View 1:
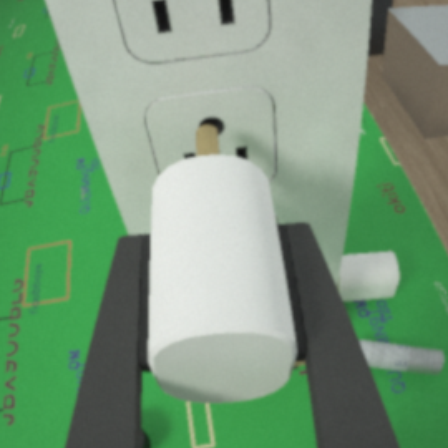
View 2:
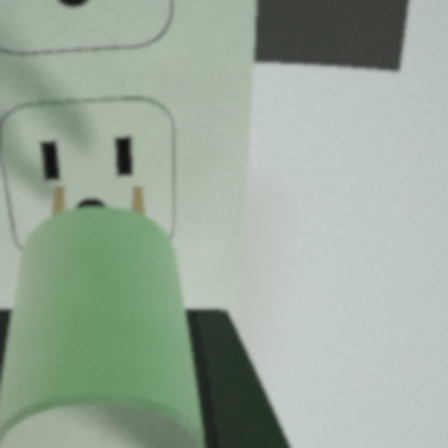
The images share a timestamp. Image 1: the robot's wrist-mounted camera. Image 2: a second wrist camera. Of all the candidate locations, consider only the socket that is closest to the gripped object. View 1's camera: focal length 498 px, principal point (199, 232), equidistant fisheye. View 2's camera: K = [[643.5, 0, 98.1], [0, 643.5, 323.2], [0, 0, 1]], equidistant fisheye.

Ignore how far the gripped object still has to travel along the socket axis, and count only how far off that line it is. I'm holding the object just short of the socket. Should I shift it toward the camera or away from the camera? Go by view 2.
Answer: I should shift it toward the camera.
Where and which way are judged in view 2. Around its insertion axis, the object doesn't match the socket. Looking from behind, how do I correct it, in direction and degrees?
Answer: Counter-clockwise by 4°
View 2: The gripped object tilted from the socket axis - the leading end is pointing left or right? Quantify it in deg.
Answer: 0 degrees
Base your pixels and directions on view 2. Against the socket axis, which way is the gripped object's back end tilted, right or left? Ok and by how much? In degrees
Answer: 0 degrees
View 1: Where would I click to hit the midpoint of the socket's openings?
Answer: (214, 145)
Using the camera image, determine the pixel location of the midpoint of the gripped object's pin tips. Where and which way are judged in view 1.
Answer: (208, 152)
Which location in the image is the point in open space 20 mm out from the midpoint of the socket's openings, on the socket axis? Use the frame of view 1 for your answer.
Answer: (219, 207)
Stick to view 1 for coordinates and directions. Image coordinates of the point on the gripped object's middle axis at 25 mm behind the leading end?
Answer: (214, 239)
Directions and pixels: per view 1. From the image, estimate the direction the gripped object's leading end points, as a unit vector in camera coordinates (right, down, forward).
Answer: [-0.04, -0.77, 0.63]
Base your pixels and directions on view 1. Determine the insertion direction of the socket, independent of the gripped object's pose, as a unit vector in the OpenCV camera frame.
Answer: [-0.04, -0.77, 0.63]
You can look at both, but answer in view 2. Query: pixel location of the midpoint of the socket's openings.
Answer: (89, 184)
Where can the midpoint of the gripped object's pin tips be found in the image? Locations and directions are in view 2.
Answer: (98, 227)
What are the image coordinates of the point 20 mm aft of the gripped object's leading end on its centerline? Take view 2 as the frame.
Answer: (98, 301)
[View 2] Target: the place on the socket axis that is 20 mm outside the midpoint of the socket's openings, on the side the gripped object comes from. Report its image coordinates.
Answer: (87, 248)
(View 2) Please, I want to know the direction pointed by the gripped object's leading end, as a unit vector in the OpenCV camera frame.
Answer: [0.00, -0.66, 0.75]
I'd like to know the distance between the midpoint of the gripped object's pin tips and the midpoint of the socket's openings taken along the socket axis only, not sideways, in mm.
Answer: 7.1
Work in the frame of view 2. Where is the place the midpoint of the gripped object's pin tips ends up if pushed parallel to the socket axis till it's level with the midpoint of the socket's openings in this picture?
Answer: (98, 205)
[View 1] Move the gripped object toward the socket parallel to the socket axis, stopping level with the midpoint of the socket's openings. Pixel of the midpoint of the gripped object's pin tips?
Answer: (206, 132)
